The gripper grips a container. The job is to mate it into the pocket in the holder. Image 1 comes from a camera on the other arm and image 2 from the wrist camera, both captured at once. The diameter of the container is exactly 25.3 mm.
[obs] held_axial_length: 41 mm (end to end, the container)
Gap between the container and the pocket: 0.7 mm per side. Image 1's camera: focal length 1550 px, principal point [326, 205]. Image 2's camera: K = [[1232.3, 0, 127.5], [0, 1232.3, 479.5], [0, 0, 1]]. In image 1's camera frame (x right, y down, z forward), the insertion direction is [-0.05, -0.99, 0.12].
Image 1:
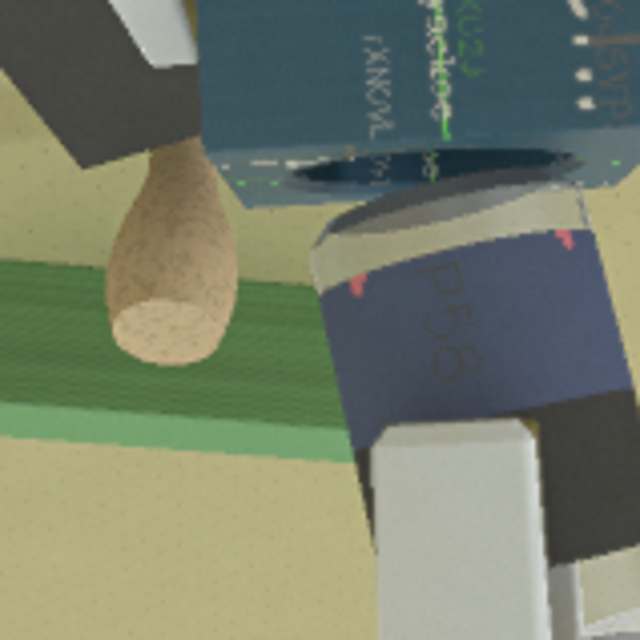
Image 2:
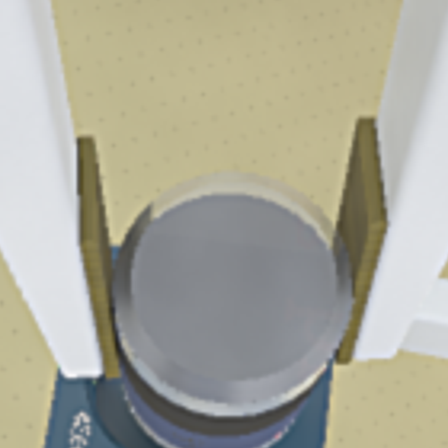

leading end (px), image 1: [440, 202]
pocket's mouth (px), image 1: [431, 173]
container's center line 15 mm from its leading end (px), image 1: [479, 364]
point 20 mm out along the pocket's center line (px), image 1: [444, 389]
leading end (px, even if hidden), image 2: [214, 372]
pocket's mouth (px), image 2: [186, 375]
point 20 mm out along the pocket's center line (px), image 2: [184, 311]
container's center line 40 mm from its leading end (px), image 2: [233, 282]
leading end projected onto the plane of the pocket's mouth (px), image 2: [214, 381]
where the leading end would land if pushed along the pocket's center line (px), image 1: [437, 167]
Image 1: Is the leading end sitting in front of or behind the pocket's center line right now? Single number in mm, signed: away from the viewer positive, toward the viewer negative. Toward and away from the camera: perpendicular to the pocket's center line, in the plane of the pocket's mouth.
-4
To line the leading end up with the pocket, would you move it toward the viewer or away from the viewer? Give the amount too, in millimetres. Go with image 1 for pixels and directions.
away, 4 mm
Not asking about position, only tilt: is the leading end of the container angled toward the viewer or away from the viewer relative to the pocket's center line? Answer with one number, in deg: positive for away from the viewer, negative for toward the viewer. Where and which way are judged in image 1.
3.3
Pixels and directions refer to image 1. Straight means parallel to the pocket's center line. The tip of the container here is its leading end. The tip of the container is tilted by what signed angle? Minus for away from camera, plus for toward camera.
-3.3°
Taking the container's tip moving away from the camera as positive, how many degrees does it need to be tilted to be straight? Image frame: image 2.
-10.0°
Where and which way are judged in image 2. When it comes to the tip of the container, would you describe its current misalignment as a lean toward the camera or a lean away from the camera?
Away
